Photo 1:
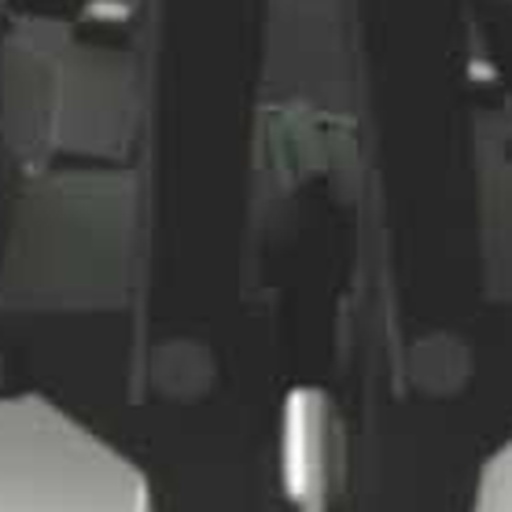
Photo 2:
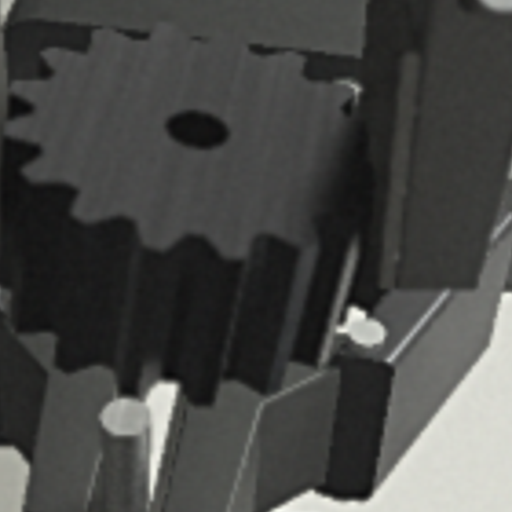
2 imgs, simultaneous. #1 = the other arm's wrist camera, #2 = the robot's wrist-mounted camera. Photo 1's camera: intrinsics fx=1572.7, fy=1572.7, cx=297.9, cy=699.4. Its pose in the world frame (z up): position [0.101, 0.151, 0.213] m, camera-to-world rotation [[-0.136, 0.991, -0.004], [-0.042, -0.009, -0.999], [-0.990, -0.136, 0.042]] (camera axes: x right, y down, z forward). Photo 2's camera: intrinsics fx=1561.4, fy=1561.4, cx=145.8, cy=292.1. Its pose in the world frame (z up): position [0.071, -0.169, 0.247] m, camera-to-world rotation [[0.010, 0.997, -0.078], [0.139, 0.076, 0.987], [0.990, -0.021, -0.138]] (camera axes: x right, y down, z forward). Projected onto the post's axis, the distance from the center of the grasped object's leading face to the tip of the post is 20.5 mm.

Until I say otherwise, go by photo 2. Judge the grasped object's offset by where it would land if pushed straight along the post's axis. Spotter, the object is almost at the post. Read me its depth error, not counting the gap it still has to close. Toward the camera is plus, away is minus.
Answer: +1.0 mm
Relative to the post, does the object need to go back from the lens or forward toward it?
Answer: Back from the lens, 1.0 mm.
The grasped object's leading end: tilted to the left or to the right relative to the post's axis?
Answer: left
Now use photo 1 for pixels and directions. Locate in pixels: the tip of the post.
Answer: [311, 412]
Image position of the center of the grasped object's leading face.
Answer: [272, 312]
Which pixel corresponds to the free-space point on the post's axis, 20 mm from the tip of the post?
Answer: [309, 310]
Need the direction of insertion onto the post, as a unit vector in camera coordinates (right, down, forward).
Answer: [0.00, 0.69, -0.72]
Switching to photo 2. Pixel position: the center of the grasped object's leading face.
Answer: [171, 277]
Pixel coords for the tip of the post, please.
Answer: [126, 417]
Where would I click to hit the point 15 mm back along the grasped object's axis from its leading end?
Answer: [193, 151]
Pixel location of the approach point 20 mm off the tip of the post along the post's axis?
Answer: [129, 273]
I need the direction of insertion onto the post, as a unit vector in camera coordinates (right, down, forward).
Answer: [-0.02, 0.74, 0.67]
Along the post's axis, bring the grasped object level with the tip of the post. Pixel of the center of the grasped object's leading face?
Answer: [164, 425]
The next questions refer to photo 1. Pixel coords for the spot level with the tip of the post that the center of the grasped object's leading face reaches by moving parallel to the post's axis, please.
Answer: [270, 416]
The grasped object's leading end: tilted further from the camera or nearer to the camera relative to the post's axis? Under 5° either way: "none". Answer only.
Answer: none
